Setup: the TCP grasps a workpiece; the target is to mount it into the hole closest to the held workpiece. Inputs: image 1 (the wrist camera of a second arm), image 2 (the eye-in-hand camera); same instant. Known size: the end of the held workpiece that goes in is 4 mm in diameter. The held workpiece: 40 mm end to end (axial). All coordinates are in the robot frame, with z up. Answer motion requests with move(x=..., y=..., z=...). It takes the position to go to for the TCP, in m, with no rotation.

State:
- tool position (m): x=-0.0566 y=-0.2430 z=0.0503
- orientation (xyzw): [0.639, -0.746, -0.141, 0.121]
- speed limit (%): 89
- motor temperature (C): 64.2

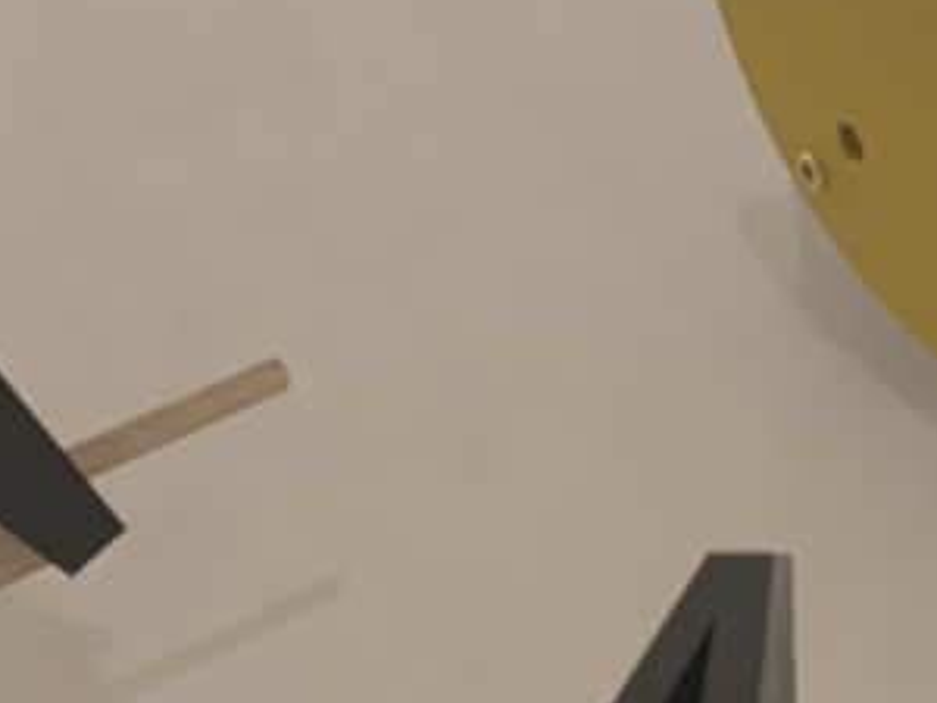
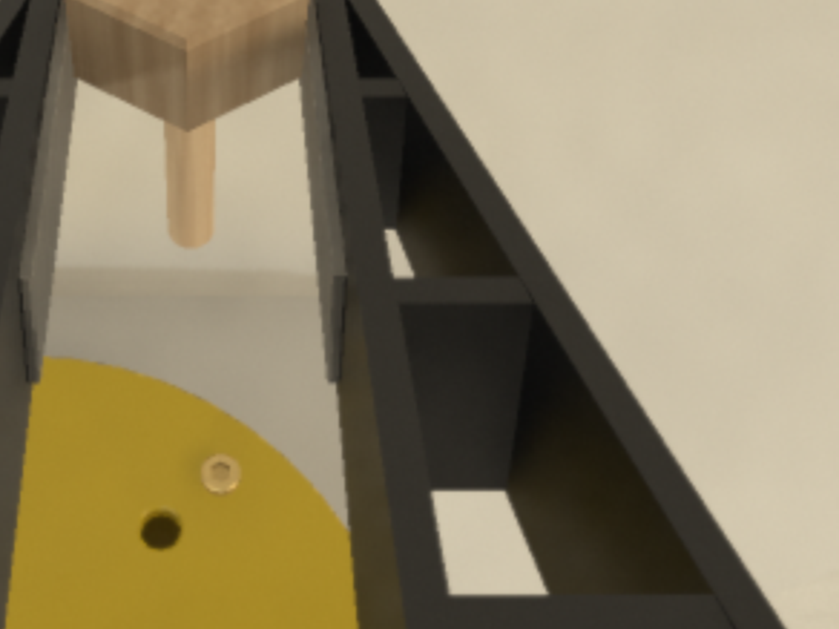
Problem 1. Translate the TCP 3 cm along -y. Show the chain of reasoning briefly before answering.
Now at x=-0.0566 y=-0.2430 z=0.0503
Move by x=0.0000 y=-0.0300 z=0.0000
x: -0.0566 + 0.0000 = -0.0566
y: -0.2430 - 0.0300 = -0.2730
z: 0.0503 + 0.0000 = 0.0503
Final answer: move(x=-0.0566, y=-0.2730, z=0.0503)
